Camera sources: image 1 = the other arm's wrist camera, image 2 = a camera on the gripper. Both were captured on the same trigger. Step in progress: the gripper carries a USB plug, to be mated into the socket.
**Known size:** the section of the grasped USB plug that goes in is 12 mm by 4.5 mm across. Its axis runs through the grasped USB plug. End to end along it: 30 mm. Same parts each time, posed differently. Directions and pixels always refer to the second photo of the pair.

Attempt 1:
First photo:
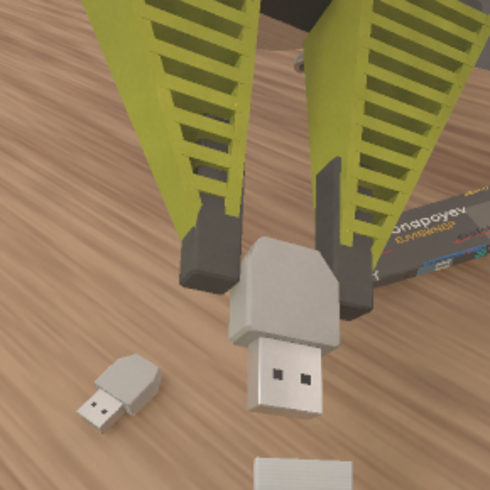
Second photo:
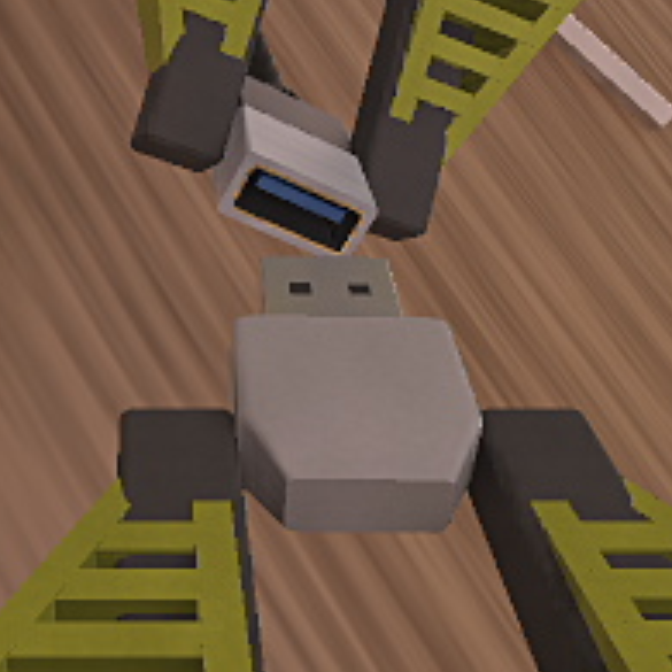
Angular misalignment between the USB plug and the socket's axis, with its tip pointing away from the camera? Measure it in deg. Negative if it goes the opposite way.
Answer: -3

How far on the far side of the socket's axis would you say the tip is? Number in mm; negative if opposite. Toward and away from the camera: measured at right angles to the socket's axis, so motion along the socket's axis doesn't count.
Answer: 3

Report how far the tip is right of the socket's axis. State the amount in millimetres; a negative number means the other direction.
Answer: 1

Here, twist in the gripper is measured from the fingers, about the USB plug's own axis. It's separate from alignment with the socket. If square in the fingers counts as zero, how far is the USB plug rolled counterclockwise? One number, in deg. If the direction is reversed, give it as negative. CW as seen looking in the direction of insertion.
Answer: 0

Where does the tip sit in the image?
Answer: (320, 275)

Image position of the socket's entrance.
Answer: (297, 210)

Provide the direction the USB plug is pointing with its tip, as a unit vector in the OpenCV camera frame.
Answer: [0.01, -0.51, 0.86]

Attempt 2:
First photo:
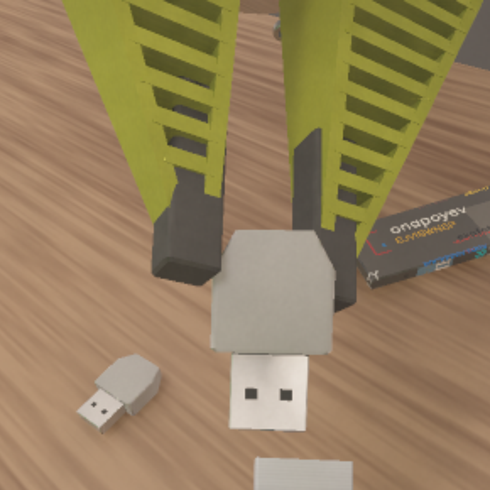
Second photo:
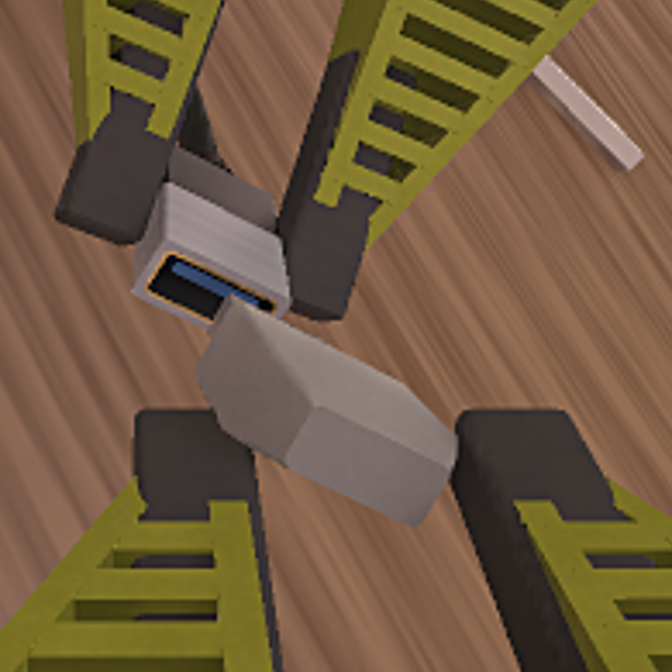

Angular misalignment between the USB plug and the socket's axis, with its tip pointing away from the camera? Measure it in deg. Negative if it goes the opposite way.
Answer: 15

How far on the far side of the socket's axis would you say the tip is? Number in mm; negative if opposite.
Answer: 2

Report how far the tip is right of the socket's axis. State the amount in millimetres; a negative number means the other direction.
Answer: 5

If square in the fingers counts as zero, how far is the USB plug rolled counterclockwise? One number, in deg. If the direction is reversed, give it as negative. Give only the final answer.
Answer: -29

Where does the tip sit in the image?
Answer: (269, 338)

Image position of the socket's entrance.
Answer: (211, 296)

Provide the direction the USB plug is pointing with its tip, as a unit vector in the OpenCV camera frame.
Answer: [-0.14, -0.21, 0.97]
